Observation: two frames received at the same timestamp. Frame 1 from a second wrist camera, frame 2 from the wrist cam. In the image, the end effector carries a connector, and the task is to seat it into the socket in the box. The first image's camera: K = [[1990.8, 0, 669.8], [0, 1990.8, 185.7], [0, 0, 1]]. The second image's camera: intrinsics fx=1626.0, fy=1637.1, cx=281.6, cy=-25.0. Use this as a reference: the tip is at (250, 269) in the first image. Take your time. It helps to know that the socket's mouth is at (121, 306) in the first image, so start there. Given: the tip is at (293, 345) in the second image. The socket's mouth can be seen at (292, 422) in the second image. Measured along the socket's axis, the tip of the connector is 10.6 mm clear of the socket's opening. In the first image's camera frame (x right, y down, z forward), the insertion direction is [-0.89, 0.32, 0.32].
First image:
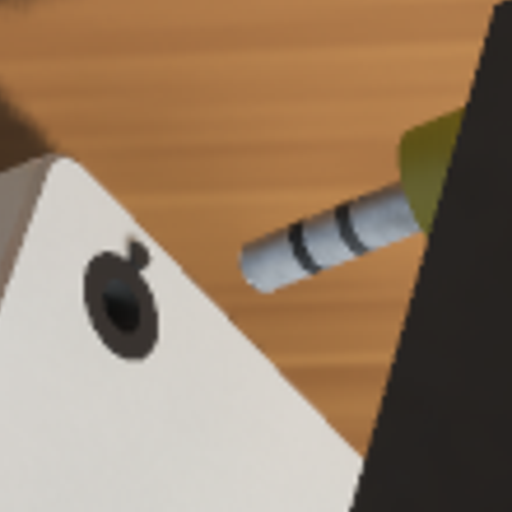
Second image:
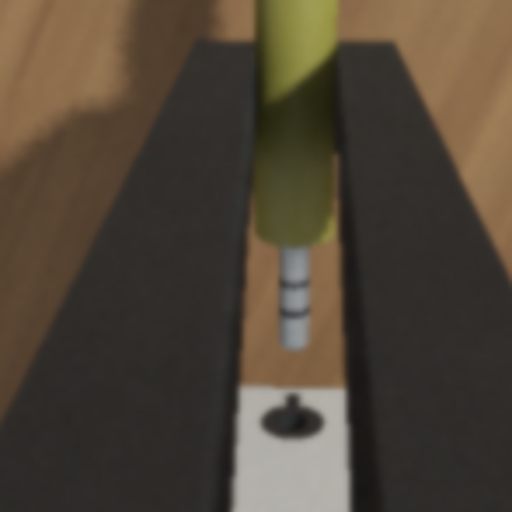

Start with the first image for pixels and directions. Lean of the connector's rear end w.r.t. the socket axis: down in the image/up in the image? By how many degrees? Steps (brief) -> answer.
Tip at (250, 269)
10 mm back along its center line: (382, 216)
If it were straight, that would be at (382, 220)
The difference has a component of 3.3 px up in the image
At about 15.94 px/mm, that's 3.3 / 15.94 = 0.2 mm
Its rear end leans asin(0.2 / 10) = 1° that way, so its tip points down in the image
Answer: Up, 1°

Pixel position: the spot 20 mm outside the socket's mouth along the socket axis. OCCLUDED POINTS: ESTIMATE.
(375, 211)

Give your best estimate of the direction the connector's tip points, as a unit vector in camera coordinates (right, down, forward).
[-0.89, 0.34, 0.30]

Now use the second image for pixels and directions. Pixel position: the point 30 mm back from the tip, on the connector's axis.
(295, 95)

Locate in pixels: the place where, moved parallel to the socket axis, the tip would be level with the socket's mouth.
(292, 426)

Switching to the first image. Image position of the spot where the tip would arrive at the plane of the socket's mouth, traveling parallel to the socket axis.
(118, 318)

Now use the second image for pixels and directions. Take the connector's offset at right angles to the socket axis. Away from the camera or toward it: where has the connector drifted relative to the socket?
Toward it
